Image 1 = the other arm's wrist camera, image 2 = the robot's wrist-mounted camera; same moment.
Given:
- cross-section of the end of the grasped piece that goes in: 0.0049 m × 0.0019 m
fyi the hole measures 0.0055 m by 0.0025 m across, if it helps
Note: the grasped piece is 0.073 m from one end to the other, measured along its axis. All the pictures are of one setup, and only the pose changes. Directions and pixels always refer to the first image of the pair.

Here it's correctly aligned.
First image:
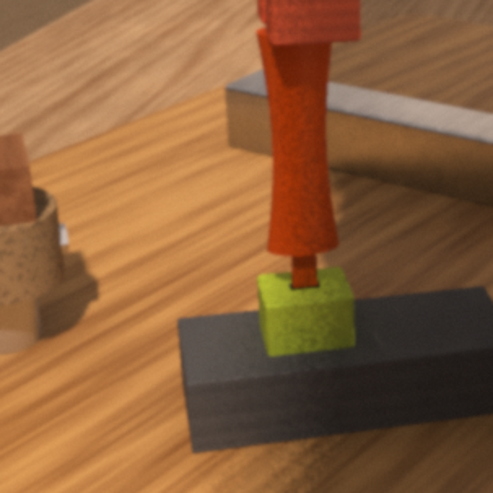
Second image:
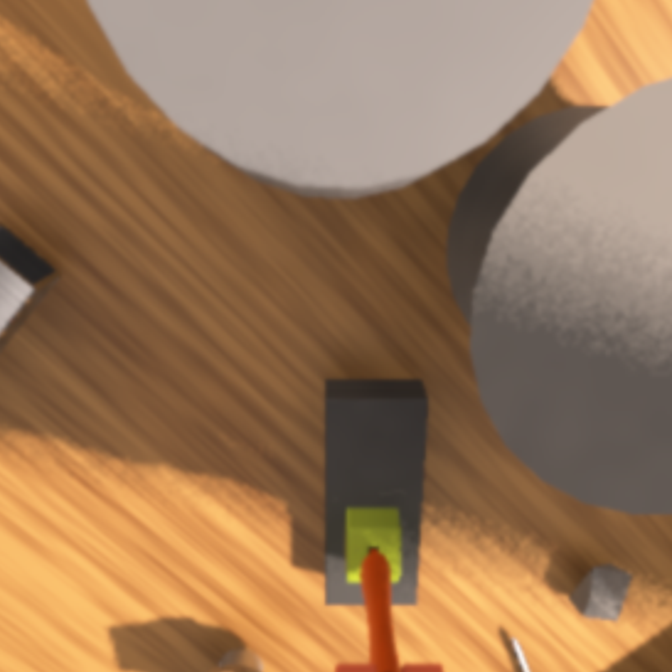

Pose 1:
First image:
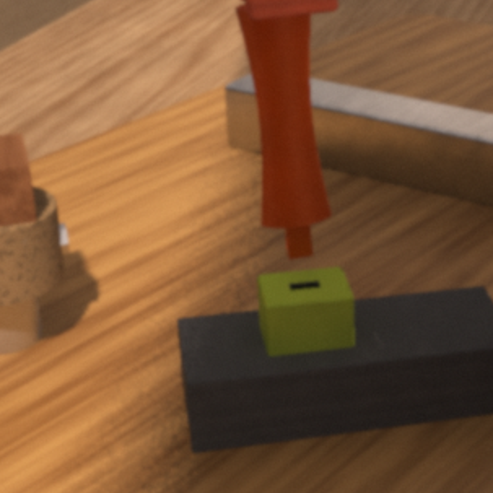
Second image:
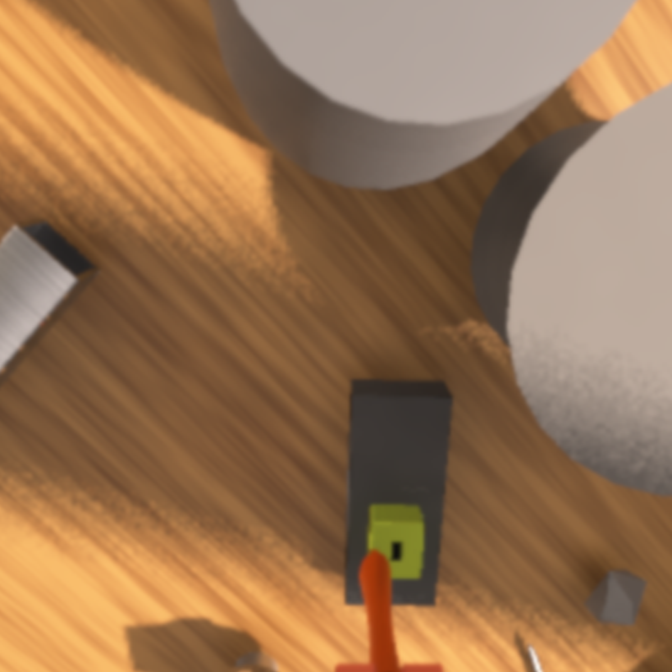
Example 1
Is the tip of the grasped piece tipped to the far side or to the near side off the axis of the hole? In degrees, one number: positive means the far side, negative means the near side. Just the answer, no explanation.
0

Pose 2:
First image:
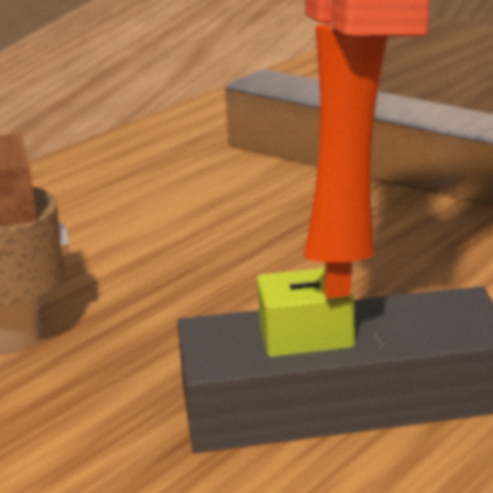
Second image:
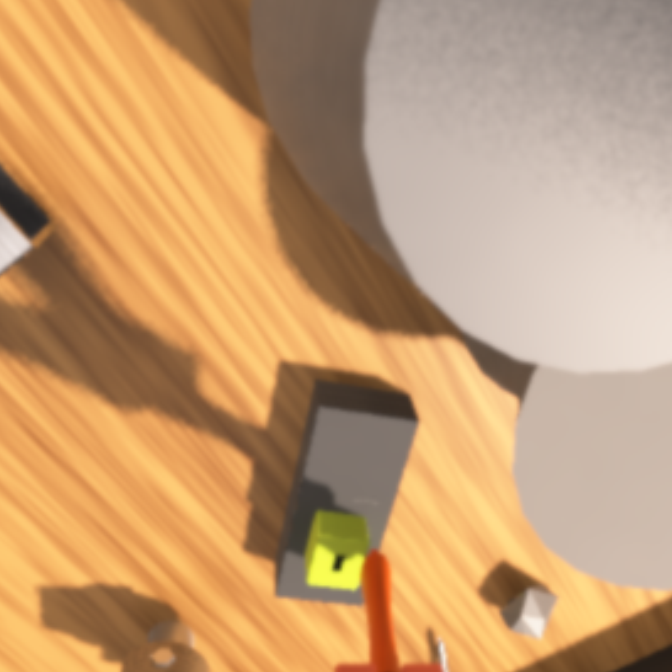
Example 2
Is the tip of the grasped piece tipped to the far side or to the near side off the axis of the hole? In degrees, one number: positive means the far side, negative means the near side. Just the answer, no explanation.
-6
